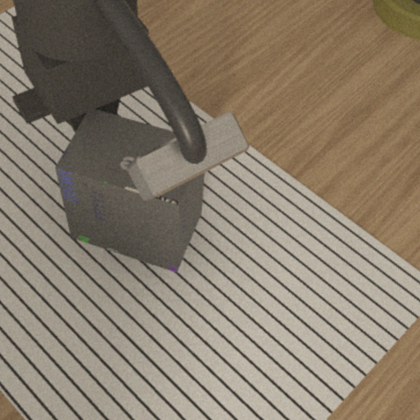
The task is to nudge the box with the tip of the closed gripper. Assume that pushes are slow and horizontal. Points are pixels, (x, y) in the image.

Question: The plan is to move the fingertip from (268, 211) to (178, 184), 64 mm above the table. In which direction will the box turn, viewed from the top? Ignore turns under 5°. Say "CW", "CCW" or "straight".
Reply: straight
